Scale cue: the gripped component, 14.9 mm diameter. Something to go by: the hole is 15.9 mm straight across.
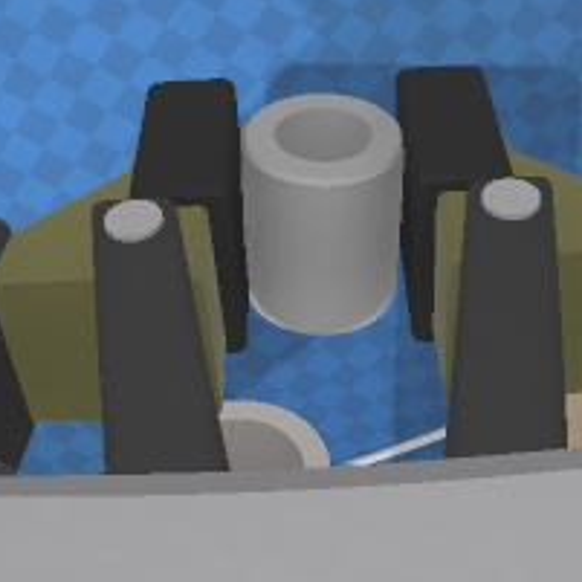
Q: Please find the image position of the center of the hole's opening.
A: (235, 470)
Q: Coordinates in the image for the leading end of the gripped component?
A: (320, 283)
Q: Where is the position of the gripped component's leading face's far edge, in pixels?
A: (315, 237)
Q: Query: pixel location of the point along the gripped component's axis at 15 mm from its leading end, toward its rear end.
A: (322, 159)
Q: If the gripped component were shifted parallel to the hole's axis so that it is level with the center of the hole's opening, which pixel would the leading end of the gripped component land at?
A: (325, 455)
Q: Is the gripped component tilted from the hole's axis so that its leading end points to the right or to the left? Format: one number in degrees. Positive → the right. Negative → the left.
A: -1.9
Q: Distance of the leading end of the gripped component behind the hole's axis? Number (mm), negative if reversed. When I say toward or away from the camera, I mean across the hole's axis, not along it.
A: 1.2
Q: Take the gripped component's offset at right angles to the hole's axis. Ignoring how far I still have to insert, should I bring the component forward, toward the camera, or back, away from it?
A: I should bring it forward.
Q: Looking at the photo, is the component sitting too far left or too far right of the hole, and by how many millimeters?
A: Too far right, 10.6 mm
